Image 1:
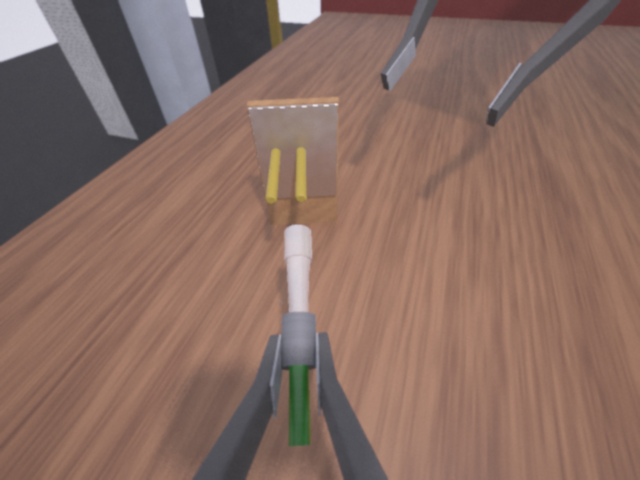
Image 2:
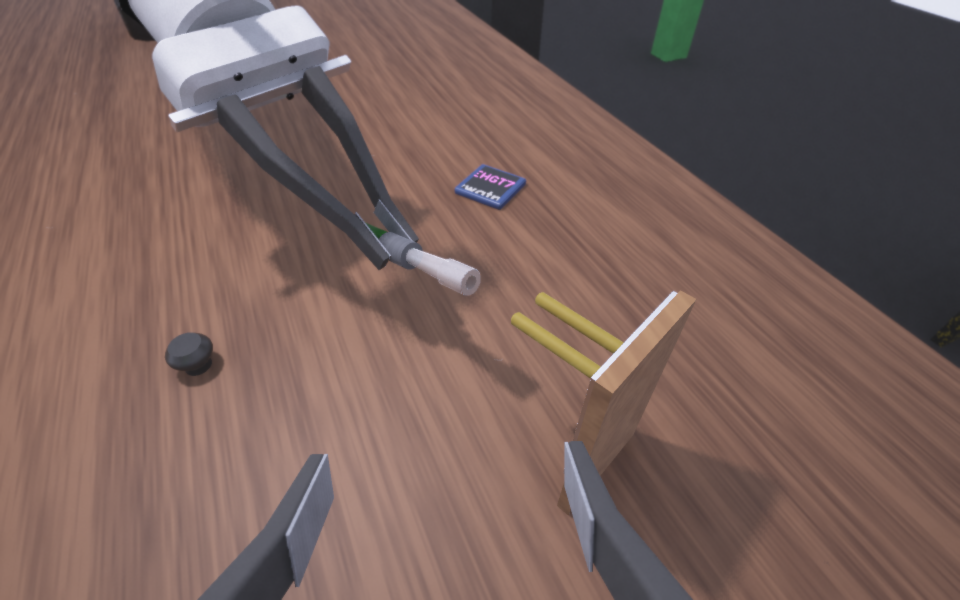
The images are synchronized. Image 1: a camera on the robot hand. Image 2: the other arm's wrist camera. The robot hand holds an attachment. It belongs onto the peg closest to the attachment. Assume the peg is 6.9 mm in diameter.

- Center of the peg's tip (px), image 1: [301, 198]
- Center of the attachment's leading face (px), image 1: [297, 231]
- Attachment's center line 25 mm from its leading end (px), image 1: [298, 274]
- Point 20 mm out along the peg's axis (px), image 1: [301, 221]
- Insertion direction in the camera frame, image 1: [-0.04, -0.73, 0.69]
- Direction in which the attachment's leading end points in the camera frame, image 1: [-0.05, -0.86, 0.51]
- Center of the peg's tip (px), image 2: [514, 317]
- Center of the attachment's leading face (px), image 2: [471, 282]
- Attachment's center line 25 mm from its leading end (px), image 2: [438, 267]
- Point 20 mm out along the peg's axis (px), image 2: [483, 296]
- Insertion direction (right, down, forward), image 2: [0.73, 0.50, -0.47]
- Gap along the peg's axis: 29.9 mm
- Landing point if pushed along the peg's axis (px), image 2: [516, 313]
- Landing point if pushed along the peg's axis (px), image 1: [298, 197]

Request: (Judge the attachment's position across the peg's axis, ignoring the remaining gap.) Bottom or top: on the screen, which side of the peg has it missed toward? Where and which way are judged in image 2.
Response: top

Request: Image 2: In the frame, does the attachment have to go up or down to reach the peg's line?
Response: It has to go down in the frame.

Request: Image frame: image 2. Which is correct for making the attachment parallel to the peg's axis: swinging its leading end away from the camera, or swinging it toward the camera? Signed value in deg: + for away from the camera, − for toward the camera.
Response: 10

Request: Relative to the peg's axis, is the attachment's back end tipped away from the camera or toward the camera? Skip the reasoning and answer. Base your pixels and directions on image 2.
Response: Away

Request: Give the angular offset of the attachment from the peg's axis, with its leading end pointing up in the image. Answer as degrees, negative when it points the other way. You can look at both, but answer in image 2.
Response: 7

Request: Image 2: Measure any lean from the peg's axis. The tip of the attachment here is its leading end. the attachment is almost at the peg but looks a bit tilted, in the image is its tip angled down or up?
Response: its tip is angled up.

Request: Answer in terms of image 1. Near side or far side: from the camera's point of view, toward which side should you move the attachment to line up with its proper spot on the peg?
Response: Far side

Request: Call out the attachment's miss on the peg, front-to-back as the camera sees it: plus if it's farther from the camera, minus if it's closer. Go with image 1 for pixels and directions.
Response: -1.4 mm
